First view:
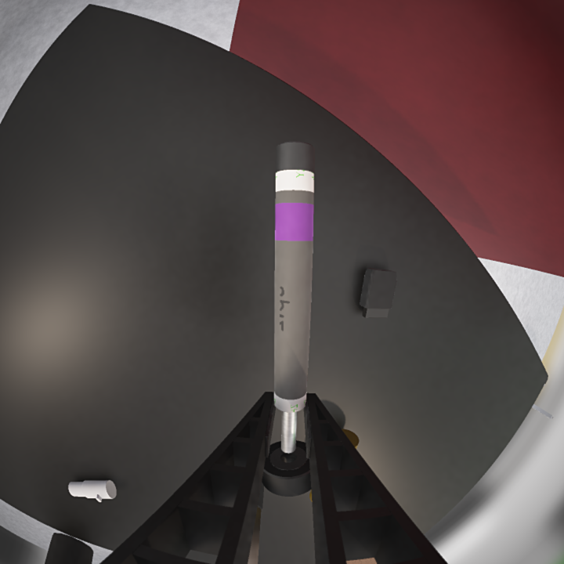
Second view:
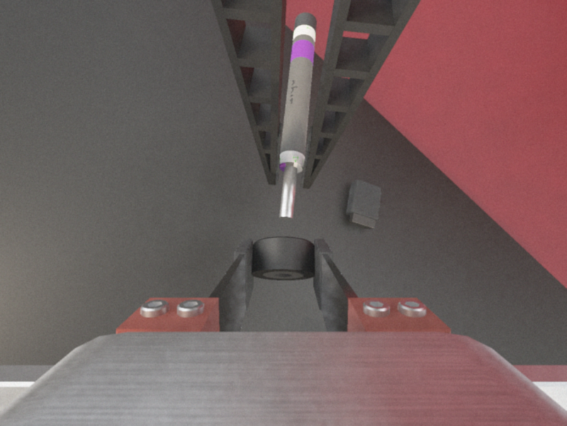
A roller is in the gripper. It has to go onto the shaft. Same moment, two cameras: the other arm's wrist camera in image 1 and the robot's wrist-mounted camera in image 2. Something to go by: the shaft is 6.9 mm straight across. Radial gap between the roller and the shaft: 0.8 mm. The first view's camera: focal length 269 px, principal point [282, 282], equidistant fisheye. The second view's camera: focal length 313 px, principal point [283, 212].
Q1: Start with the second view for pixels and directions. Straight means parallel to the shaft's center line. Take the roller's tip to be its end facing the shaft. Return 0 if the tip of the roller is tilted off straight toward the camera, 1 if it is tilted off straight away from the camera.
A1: 1
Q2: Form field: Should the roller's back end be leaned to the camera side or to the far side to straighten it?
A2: The back end should be leaned 4.0° to the far side.
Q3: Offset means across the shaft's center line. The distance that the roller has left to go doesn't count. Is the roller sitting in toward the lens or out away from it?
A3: out
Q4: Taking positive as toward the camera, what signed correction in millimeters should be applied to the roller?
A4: +5.2 mm
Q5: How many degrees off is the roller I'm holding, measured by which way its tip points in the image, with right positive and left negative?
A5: -4.7°
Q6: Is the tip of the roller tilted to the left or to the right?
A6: The tip is tilted to the left.
